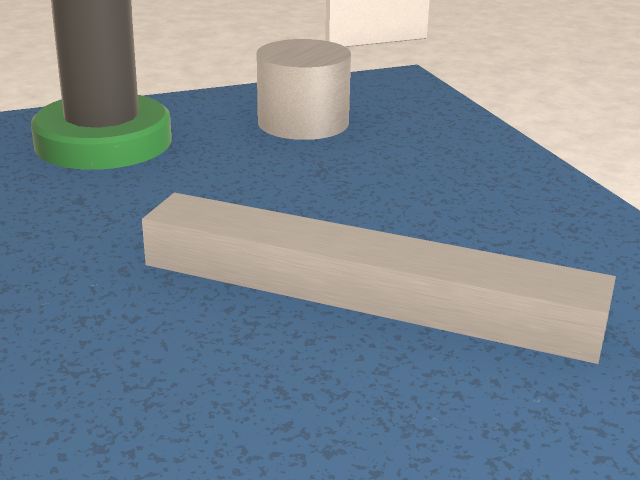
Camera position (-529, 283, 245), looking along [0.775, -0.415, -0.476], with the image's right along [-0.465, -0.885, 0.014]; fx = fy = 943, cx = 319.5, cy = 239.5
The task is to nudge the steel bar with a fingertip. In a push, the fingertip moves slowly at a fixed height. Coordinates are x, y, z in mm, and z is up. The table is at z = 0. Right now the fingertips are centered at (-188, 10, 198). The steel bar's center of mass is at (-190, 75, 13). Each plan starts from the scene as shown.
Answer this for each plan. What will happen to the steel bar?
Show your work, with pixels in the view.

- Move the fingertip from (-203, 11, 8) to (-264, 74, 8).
Center of mass: (366, 270)
Path: (488, 263) to (456, 359)
Looking along the push, its line passes 54 mm left of the center of mass.
Pushing on the left turns it clockwise.
Answer: It slides, and turns clockwise by about 35° (seen from above).

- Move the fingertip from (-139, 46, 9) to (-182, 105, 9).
Center of mass: (366, 270)
Path: (365, 222) to (304, 283)
Looking along the push, its line passes 24 mm right of the center of mass.
Pushing on the right turns it counterclockwise.
Answer: It slides, and turns counterclockwise by about 25° (seen from above).
